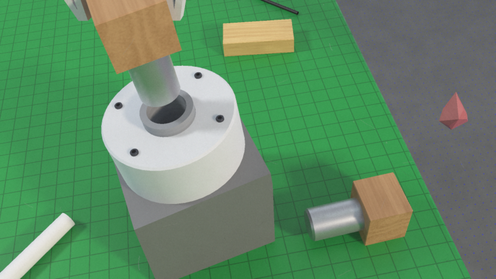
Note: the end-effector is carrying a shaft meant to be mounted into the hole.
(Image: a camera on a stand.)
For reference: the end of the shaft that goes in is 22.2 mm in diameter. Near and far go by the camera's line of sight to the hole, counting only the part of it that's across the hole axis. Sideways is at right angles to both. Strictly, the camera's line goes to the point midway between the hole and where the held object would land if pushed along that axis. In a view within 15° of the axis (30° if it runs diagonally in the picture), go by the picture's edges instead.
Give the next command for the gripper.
It's lined up and straight, so slide it straight in.
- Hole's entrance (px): (166, 108)
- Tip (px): (160, 93)
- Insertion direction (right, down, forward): [0.13, 0.62, 0.77]
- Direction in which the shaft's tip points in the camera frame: [0.14, 0.62, 0.77]
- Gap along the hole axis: 12 mm
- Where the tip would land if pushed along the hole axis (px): (166, 108)
